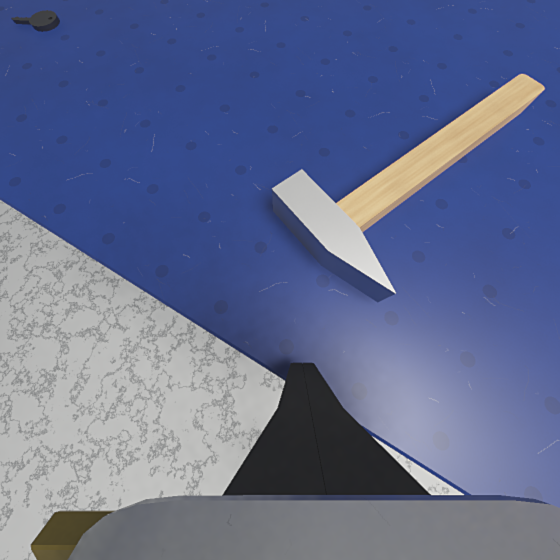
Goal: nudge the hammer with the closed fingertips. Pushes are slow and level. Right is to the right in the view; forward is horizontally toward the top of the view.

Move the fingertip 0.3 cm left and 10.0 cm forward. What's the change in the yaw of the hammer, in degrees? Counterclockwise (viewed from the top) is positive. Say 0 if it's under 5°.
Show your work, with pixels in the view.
The push goes from (302, 366) to (293, 194).
In the view, it goes mostly up.
The center of mass is at (339, 219).
The push's line passes left of the center of mass.
Pushing up, left of the center of mass, turns it clockwise.
Answer: -17
